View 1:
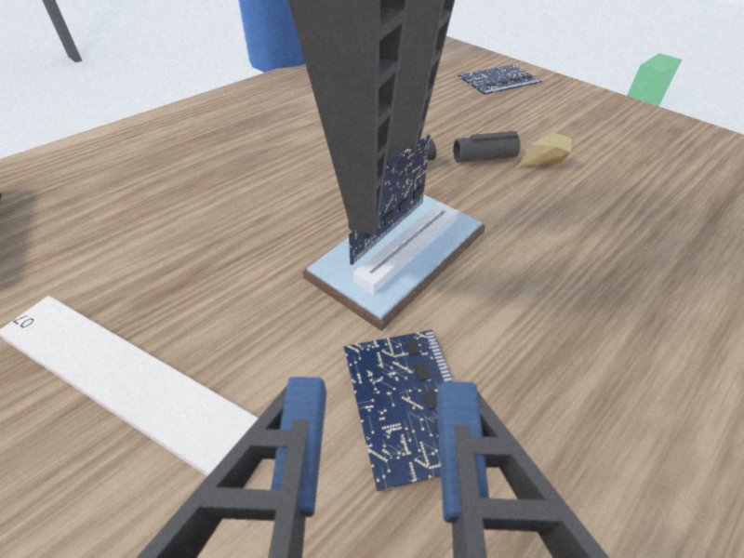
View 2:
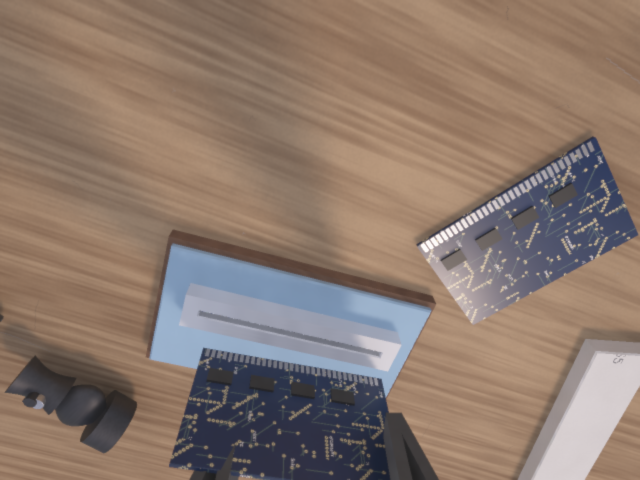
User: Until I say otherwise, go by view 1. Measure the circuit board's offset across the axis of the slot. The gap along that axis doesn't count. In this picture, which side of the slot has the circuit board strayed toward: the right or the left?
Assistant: It has strayed toward the left.
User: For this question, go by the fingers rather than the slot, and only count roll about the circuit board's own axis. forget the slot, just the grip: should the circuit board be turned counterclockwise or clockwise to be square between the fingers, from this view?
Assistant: counterclockwise
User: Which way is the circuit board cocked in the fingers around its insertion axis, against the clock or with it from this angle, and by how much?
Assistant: With the clock, 15°
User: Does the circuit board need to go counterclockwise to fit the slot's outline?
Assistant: No
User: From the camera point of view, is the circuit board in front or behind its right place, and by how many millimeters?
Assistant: Behind, 3 mm
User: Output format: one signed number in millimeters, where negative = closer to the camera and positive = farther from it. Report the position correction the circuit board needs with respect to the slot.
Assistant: -3
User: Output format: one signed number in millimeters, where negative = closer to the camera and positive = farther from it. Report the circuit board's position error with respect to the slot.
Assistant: 3
